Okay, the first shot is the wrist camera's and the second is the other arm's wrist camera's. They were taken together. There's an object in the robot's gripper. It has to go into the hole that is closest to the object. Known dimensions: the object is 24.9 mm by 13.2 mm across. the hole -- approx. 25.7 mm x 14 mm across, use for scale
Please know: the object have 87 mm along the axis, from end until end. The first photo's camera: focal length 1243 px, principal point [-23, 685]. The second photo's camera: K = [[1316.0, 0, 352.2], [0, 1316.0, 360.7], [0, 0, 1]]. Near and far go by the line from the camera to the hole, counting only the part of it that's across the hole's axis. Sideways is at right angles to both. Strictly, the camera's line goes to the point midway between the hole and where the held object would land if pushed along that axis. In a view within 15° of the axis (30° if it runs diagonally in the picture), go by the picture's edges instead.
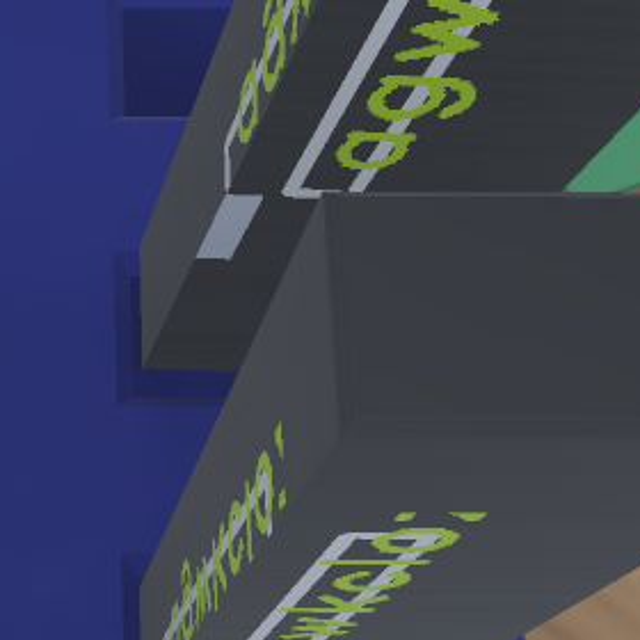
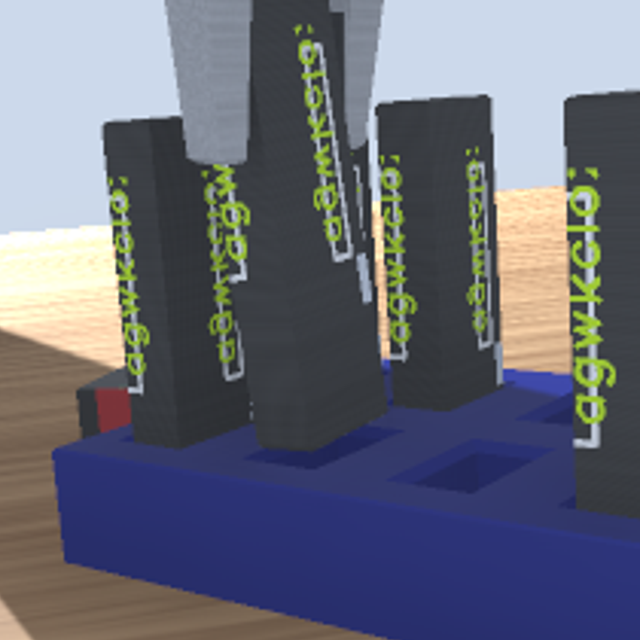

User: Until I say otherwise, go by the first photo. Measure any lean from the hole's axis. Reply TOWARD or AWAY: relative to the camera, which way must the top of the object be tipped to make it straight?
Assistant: AWAY
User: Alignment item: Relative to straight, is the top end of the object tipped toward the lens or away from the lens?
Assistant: The top end is tipped 2° toward the lens.
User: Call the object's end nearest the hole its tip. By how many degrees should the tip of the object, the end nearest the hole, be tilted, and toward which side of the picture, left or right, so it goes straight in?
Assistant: 4° to the right
